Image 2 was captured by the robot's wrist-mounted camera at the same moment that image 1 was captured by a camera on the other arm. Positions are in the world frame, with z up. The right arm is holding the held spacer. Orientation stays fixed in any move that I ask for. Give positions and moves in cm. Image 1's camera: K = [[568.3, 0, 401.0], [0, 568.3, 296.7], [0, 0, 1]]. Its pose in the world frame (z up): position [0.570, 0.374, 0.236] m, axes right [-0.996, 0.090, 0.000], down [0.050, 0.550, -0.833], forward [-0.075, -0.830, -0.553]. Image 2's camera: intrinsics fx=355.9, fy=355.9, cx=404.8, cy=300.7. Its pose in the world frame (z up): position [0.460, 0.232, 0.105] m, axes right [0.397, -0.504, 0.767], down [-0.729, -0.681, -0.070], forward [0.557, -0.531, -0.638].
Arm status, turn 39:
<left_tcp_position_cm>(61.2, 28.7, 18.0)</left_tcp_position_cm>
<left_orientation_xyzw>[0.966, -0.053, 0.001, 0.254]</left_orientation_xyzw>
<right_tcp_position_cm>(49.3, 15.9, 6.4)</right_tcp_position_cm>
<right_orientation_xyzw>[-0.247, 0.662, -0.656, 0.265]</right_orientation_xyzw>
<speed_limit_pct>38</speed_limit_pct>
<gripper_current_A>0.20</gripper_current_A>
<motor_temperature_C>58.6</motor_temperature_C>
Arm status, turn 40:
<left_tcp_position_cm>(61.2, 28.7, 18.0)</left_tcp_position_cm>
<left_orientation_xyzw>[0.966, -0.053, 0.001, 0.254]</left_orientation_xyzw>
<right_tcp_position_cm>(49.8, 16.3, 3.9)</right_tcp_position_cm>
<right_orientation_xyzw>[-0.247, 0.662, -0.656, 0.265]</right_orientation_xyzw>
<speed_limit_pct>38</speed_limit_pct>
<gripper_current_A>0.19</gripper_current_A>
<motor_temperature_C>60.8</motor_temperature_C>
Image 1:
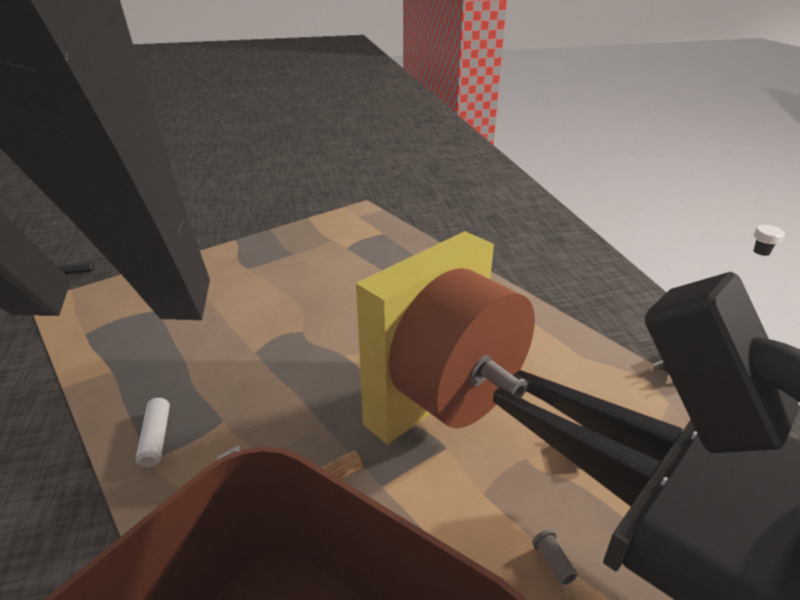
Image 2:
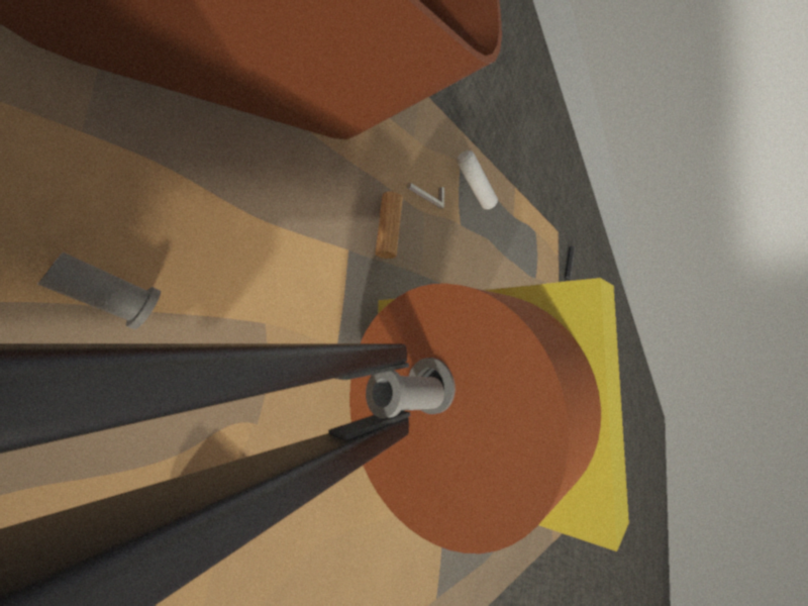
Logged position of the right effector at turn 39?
(49.3, 15.9, 6.4)
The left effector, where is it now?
(61.2, 28.7, 18.0)
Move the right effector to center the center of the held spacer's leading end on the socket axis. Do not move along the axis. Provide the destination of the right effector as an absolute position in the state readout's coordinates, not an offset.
(49.9, 16.4, 3.7)
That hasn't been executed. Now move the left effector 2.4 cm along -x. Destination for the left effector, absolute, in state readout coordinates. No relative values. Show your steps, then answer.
Now at (61.2, 28.7, 18.0)
Move by (-2.4, 0.0, 0.0)
x: 61.2 - 2.4 = 58.8
y: 28.7 + 0.0 = 28.7
z: 18.0 + 0.0 = 18.0
=> (58.8, 28.7, 18.0)
